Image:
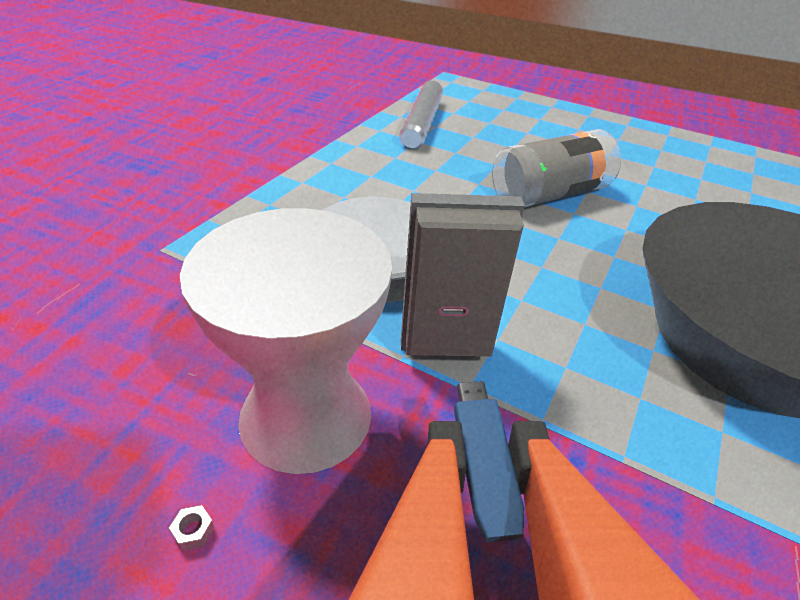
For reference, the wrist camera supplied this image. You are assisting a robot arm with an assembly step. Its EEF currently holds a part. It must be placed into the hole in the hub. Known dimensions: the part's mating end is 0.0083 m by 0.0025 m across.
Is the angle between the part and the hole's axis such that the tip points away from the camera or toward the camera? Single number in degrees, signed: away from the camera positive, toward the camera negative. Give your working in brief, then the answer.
If it were straight, the part would be seen about 51° from end-on
It's seen about 59° from end-on
Its rear end leans 59 - 51 = 8° away from the camera, so its tip points toward the camera
So: -8
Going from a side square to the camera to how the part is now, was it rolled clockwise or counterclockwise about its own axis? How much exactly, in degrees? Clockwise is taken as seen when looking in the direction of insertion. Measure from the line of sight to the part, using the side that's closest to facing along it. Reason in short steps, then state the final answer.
Across its tip, its midline runs from (456, 384) to (484, 382)
Square to the camera, that would run from (456, 386) to (484, 381)
So it's rolled about 13° clockwise
So: Clockwise, 13°
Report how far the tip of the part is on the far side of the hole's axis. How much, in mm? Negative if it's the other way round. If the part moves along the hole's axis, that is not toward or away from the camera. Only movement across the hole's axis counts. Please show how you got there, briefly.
Tip at (470, 383), hole at (453, 311)
Gap along the axis ≈ 31.8 mm
Pushed straight in, it lands at (459, 310)
Its miss has a component of 0.2 px toward the camera
Scale that way ≈ 2.14 px/mm
Offset = 0.2 / 2.14 = 0.1 mm
So: -0.1
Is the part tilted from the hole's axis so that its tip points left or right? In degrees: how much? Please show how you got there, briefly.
Tip at (470, 383)
30 mm back along its center line: (492, 483)
If it were straight, that would be at (485, 476)
The difference has a component of 6.4 px right
At about 3.95 px/mm, that's 6.4 / 3.95 = 1.6 mm
Its rear end leans asin(1.6 / 30) = 3° that way, so its tip points left
So: Left, 3°
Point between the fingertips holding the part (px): (484, 435)
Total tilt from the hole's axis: 8°
